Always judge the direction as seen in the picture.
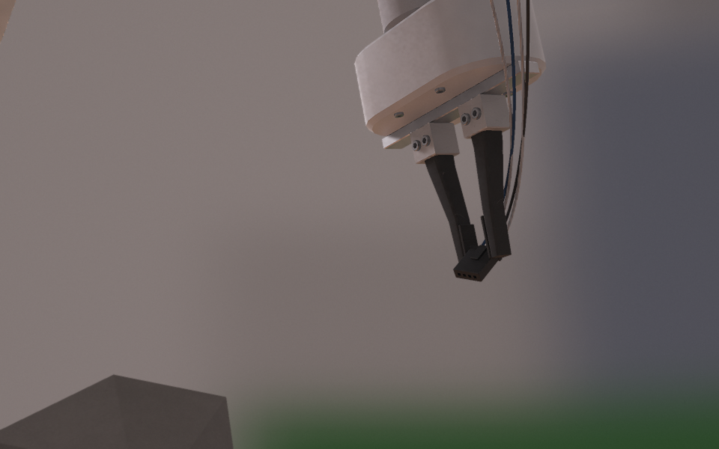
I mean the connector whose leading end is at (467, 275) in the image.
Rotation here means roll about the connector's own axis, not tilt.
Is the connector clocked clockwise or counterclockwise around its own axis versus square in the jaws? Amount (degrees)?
26° clockwise
